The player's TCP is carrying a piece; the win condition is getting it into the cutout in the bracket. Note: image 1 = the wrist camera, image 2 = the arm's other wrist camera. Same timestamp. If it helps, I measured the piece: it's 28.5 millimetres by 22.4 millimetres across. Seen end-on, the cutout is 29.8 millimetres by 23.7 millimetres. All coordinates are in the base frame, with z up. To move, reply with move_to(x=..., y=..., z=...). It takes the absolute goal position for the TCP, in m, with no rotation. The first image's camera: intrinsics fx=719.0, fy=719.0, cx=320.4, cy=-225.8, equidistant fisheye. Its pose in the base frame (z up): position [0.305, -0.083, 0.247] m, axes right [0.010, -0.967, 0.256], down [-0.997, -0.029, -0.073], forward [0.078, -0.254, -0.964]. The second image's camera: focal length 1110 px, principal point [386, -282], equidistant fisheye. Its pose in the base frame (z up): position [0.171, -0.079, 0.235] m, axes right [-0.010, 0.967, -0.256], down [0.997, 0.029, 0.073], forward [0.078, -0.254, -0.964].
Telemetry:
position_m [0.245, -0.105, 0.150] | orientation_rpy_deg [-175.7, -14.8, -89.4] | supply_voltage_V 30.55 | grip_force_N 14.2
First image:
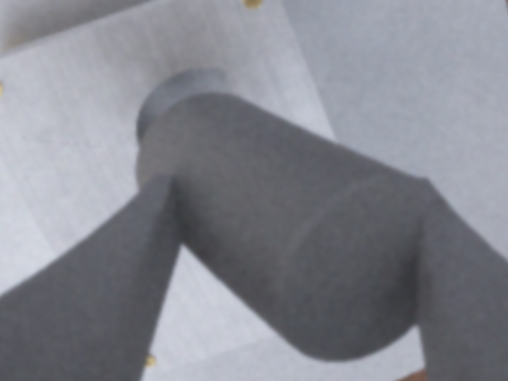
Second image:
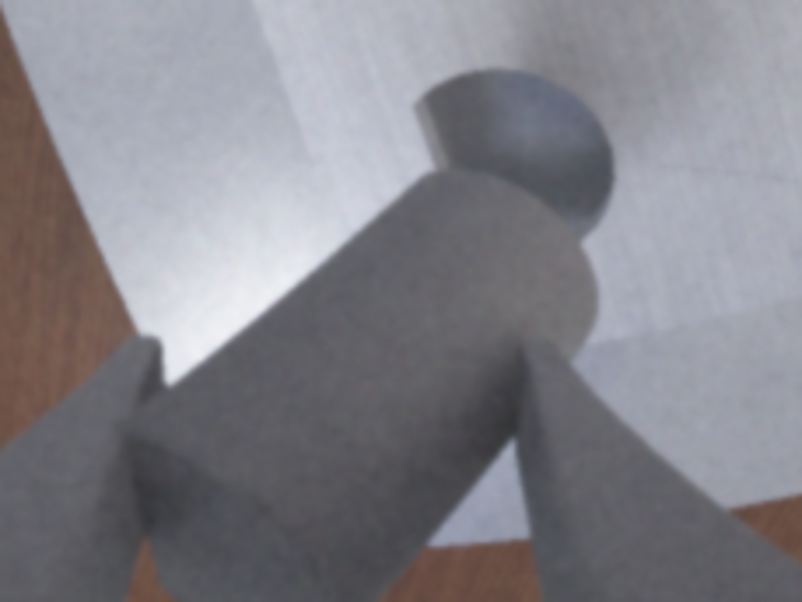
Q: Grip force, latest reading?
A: 14.2 N
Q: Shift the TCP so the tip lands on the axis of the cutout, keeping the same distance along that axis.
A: move_to(x=0.242, y=-0.107, z=0.150)
